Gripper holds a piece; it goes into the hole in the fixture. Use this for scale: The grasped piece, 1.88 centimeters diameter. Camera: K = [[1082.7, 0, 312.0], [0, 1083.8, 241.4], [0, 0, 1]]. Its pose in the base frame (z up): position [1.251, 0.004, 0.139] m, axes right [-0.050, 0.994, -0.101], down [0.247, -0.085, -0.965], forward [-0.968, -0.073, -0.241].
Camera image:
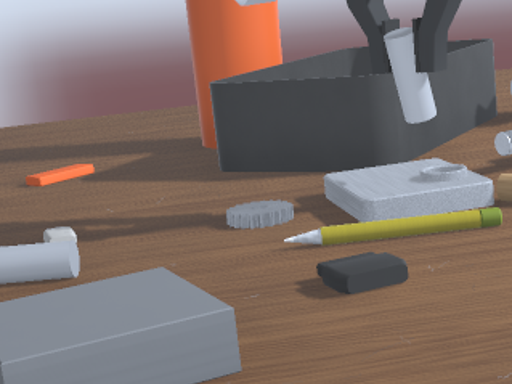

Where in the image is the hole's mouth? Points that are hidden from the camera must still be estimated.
[443, 168]

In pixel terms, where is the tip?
[421, 116]

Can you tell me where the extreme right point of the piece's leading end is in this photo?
[436, 112]

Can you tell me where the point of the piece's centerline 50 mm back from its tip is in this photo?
[400, 36]

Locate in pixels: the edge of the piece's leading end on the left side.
[405, 120]

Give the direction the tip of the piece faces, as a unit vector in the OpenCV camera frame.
[0.28, 0.87, 0.41]

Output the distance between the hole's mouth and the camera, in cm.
64.4 cm

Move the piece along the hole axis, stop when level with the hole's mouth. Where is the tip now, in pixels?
[425, 168]

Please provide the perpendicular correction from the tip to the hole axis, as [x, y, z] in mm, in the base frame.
[7.0, 10.3, 0.0]

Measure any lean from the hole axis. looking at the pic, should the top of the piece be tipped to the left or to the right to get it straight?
right

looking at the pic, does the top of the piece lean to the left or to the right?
left

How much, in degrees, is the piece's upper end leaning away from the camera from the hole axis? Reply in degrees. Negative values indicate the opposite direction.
-12

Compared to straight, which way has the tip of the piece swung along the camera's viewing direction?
Away from the camera

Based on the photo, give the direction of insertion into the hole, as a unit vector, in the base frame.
[0.00, 0.00, -1.00]

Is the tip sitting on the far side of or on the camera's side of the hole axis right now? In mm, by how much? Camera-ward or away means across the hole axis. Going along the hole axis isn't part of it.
Can't tell exactly from this view: somewhere between 0.0 mm and 21.0 mm to the far side. A closer look or another angle would help.

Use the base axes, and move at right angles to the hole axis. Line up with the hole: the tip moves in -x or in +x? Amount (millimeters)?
Can't tell exactly from this view: somewhere between 4.0 mm +x and 24.0 mm +x. A closer look or another angle would help.

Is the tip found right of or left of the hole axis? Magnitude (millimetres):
Left, 10.6 mm
